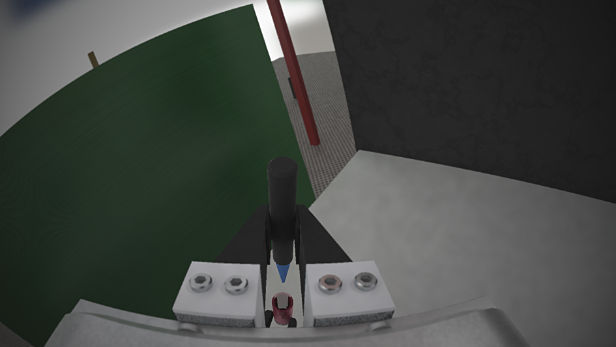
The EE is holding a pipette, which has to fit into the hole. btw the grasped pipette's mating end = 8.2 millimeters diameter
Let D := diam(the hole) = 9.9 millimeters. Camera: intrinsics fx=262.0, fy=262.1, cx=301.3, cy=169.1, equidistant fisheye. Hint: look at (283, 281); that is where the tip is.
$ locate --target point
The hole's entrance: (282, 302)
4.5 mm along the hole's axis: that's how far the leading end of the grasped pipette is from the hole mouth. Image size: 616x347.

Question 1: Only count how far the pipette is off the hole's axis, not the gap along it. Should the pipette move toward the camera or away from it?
toward
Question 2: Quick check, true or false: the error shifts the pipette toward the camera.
False
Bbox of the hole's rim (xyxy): [273, 294, 291, 310]
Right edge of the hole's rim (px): (291, 301)
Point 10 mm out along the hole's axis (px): (282, 296)
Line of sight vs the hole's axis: 18°
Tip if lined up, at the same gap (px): (282, 299)
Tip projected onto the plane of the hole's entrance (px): (283, 284)
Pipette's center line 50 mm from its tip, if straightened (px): (282, 235)
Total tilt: 0°
